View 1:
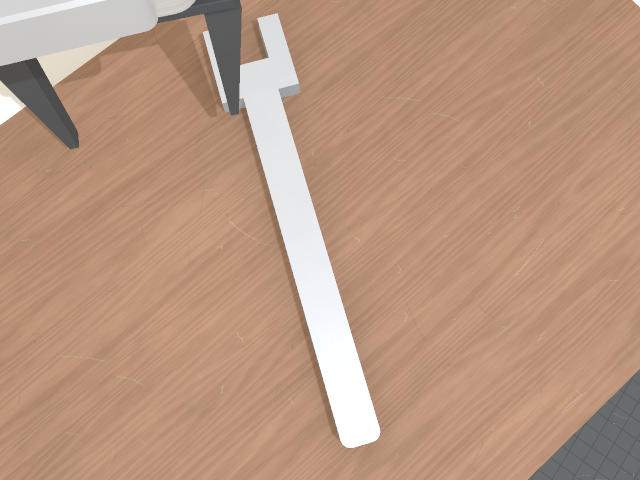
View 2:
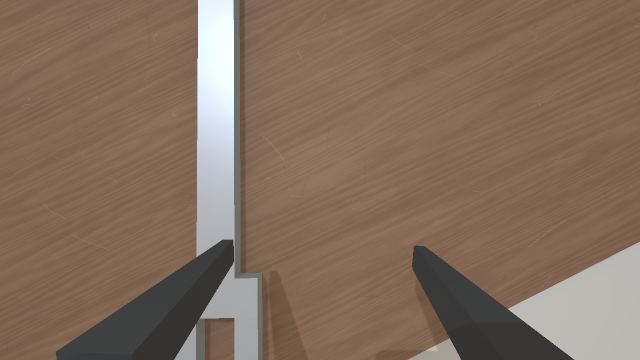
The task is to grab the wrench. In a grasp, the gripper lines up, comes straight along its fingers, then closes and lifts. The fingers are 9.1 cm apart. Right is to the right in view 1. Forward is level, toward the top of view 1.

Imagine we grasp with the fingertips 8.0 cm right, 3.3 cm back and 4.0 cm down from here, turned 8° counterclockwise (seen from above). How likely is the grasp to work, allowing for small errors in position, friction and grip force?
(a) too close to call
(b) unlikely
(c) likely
c
